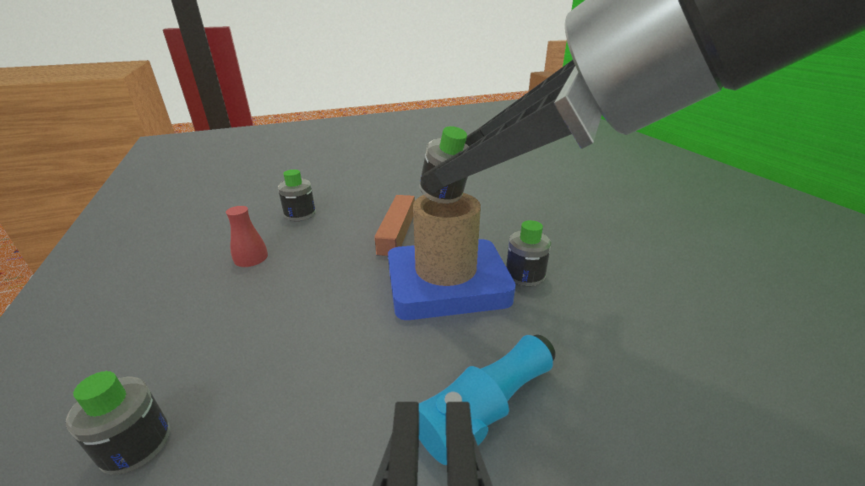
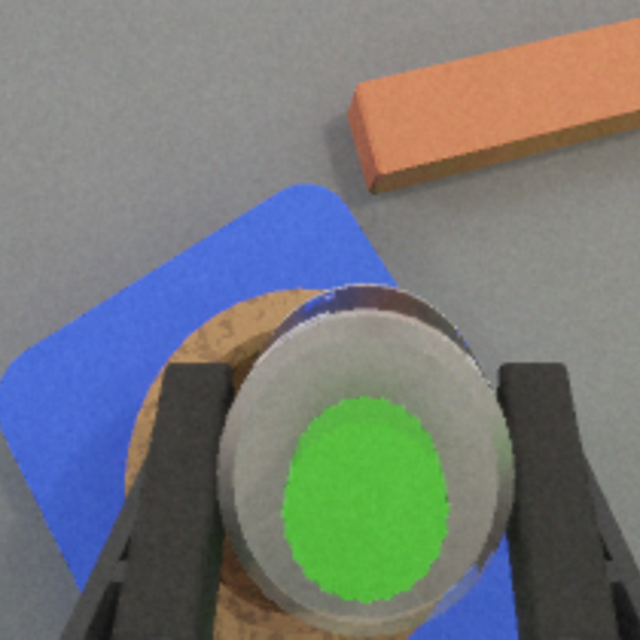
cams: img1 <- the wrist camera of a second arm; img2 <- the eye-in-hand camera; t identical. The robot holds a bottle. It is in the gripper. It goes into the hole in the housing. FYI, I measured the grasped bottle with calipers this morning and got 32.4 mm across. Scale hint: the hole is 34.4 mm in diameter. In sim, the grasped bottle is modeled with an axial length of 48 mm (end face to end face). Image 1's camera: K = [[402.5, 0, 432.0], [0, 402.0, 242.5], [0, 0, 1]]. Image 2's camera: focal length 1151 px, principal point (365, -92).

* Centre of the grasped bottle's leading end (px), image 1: (440, 191)
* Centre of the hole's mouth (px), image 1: (446, 204)
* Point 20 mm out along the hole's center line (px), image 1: (447, 179)
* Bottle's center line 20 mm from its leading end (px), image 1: (446, 168)
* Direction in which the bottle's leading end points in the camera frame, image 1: [-0.18, 0.71, 0.68]
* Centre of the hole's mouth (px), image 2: (303, 471)
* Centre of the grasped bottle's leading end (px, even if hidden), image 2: (365, 404)
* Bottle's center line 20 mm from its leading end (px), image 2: (365, 439)
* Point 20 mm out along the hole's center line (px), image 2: (314, 469)
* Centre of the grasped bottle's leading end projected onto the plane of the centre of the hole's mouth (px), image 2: (361, 407)
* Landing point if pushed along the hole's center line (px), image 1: (440, 198)

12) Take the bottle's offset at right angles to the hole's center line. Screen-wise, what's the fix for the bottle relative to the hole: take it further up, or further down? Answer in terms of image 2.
Take it further down on the screen.

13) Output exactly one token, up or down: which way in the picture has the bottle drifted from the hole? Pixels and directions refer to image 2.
up

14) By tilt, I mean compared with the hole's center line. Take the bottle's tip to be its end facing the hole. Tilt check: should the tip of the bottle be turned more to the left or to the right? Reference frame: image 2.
left

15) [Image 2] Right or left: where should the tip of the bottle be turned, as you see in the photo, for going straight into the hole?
left

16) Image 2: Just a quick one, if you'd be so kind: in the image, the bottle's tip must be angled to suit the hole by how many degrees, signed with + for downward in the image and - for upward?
+14.8°

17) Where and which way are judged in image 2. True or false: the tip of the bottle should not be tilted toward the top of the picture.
True

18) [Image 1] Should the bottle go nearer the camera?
Yes

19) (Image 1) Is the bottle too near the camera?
No
